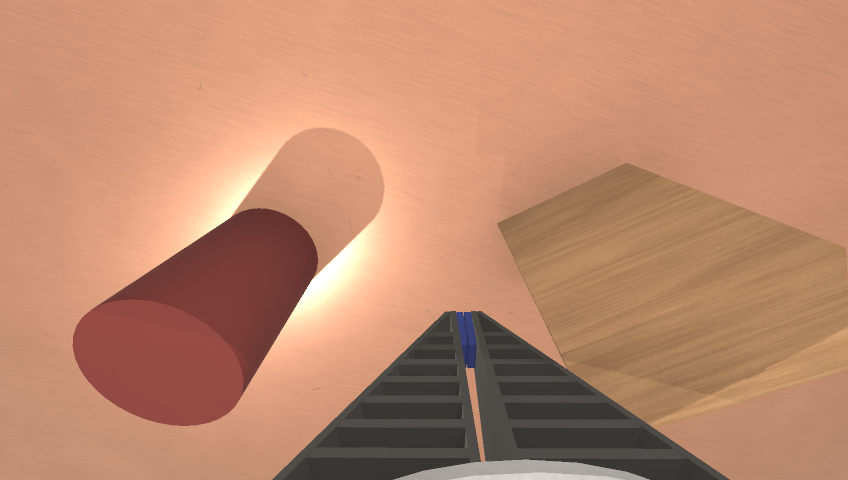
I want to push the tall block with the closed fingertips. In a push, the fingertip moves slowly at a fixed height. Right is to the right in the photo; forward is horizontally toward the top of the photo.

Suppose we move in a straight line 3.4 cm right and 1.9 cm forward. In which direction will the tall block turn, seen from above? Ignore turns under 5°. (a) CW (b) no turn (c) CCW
a

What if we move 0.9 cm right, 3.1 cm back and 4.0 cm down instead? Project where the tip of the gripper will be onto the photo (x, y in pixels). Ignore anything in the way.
[472, 324]

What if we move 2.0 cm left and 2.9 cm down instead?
[406, 276]

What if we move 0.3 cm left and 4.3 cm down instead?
[447, 261]

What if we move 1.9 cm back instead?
[460, 370]

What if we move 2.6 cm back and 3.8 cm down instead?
[452, 317]

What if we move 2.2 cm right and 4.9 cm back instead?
[516, 431]

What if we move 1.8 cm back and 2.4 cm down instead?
[455, 323]

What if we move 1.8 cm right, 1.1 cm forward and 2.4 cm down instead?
[509, 258]
